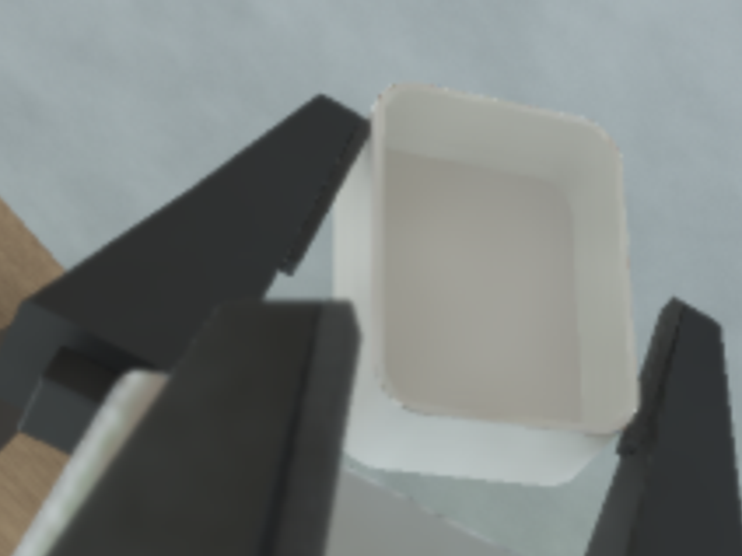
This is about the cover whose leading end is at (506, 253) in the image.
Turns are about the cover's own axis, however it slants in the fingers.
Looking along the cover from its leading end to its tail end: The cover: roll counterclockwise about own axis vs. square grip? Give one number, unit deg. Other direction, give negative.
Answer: 23
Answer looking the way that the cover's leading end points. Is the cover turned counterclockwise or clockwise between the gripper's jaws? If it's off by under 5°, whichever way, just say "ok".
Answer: Clockwise
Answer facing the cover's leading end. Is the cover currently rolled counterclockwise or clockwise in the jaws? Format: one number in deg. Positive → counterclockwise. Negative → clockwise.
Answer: 23
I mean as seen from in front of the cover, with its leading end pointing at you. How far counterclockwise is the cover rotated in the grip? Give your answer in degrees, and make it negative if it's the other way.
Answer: 23
